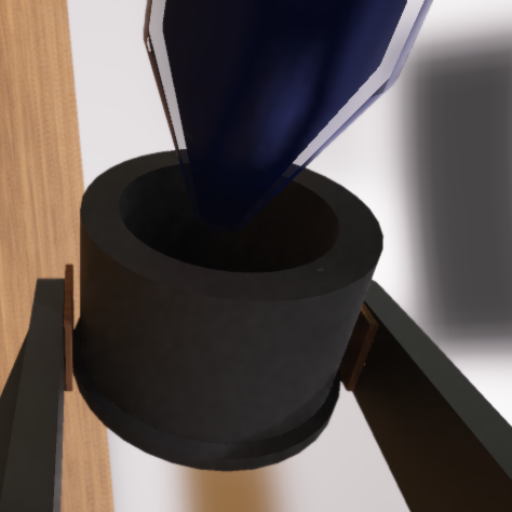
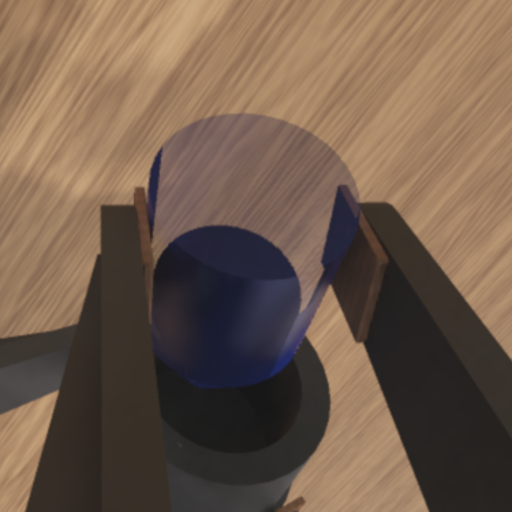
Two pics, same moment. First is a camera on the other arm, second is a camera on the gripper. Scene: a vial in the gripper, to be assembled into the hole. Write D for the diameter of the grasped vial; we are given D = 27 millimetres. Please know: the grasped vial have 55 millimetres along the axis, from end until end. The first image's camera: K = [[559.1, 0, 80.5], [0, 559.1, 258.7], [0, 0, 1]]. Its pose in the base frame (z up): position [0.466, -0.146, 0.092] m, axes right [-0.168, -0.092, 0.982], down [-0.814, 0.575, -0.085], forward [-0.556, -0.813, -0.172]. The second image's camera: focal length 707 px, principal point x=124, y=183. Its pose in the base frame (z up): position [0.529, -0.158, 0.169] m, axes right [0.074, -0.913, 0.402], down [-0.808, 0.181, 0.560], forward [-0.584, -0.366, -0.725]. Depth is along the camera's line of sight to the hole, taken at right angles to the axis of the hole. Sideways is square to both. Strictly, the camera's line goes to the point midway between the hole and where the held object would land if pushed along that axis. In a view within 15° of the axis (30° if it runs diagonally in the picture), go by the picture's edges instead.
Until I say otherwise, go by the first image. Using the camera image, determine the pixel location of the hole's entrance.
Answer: x=225, y=209

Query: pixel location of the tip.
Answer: x=218, y=217

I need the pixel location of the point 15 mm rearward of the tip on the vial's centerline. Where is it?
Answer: x=245, y=120

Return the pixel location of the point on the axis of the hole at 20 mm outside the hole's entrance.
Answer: x=249, y=68

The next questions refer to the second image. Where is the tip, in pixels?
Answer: x=202, y=371

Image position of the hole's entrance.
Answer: x=222, y=373

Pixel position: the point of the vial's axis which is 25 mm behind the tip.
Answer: x=221, y=304

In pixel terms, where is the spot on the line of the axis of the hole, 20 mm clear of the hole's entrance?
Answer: x=250, y=312

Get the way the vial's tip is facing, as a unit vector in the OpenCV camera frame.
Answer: [-0.03, 0.63, 0.78]

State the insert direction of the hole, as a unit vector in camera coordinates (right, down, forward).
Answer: [-0.14, 0.70, 0.70]

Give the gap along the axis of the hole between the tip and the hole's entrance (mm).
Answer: 0.7 mm

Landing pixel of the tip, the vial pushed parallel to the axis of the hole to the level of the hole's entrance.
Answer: x=202, y=372

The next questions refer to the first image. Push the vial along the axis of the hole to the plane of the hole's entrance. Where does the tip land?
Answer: x=218, y=221

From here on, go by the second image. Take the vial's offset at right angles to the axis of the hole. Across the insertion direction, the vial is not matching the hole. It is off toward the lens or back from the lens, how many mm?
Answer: Toward the lens, 1.8 mm.

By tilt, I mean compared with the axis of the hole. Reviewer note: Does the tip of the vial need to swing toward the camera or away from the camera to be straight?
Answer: The tip needs to swing 8° toward the camera.

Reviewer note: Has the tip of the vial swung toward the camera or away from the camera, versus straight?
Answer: The tip has swung 8° away from the camera.

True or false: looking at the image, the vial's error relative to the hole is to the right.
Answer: False

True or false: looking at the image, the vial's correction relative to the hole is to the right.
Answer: True

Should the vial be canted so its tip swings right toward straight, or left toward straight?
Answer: Left

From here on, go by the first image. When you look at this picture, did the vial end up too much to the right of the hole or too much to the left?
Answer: left

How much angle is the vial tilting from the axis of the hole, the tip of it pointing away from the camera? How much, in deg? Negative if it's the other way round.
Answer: 7
